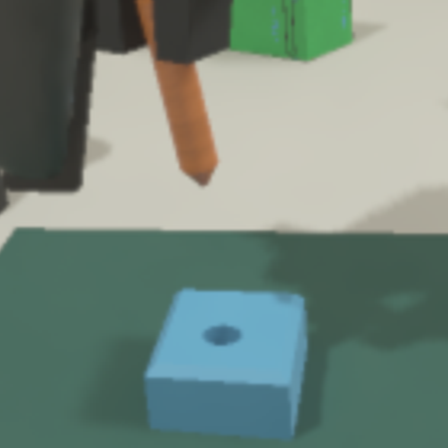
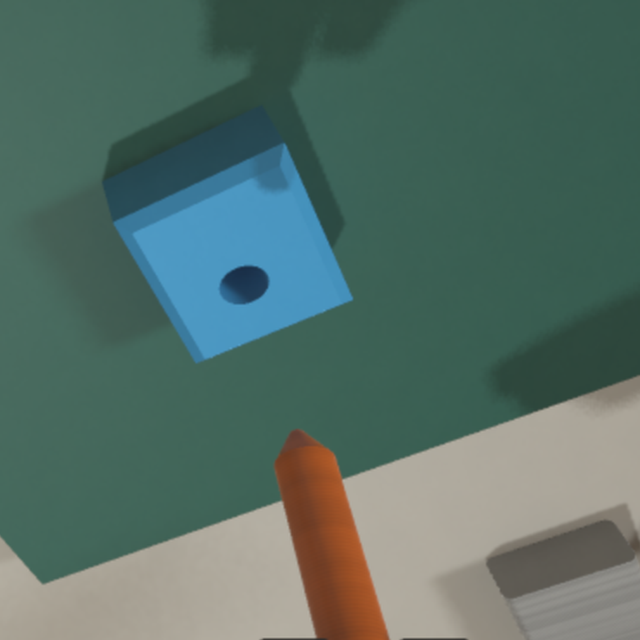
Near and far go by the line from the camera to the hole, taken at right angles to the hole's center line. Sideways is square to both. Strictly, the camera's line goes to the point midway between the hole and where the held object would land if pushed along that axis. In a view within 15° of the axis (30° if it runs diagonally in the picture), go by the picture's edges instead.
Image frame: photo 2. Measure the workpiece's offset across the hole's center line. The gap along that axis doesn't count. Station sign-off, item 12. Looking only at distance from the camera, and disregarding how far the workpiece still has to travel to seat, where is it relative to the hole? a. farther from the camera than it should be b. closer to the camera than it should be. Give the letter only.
b
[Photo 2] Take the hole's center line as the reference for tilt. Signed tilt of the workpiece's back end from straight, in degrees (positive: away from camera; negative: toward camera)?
+7.4°
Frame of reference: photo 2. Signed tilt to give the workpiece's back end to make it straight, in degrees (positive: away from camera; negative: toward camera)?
-7.4°
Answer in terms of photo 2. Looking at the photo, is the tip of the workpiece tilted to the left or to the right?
To the right.
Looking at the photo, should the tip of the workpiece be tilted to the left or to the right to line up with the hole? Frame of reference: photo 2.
To the left.
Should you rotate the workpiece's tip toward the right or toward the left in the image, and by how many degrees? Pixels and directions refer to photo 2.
Toward the left, 6.2°
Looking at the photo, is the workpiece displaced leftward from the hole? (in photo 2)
Yes
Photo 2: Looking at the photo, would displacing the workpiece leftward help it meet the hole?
No
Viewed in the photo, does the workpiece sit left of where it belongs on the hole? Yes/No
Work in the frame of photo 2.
Yes
